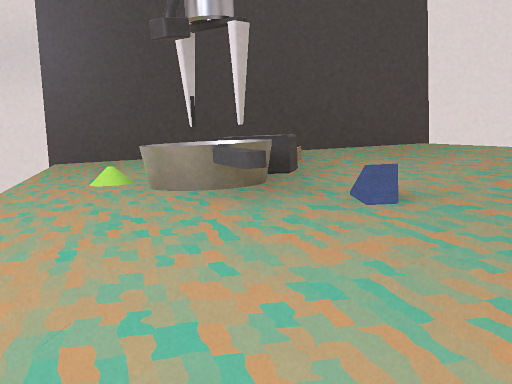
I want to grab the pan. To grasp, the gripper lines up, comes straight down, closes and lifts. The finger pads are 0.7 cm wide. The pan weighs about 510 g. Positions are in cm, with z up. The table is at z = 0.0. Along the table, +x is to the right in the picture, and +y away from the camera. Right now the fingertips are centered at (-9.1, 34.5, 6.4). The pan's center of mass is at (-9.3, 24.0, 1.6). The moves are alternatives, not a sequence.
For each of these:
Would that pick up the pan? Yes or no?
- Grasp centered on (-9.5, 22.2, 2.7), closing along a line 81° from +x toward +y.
No
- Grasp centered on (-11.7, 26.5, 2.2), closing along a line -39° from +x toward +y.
No
